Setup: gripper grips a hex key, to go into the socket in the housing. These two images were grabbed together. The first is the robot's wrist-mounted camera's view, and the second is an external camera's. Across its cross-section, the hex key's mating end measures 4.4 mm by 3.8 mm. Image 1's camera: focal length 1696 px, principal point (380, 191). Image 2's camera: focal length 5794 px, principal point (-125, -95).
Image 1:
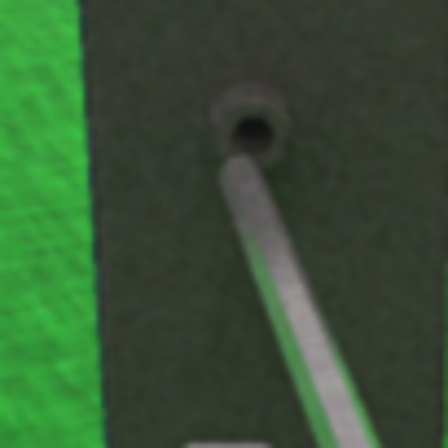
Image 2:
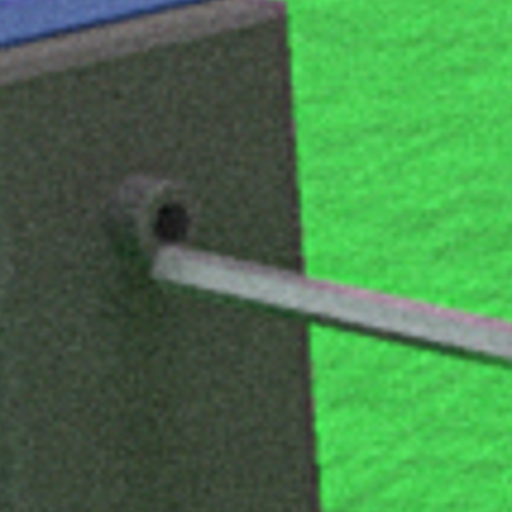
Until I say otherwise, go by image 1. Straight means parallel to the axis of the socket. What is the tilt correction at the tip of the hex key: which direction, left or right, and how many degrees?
Right, 6°
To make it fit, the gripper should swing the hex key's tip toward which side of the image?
Right
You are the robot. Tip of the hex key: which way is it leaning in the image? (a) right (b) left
b
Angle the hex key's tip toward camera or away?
away
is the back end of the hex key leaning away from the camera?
yes
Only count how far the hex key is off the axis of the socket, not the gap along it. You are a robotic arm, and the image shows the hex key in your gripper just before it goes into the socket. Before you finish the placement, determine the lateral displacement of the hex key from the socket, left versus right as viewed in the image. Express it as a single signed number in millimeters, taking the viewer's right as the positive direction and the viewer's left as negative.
-2 mm
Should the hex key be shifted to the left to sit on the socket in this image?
No
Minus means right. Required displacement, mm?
-2 mm
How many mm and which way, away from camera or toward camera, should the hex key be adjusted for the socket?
4 mm toward the camera.
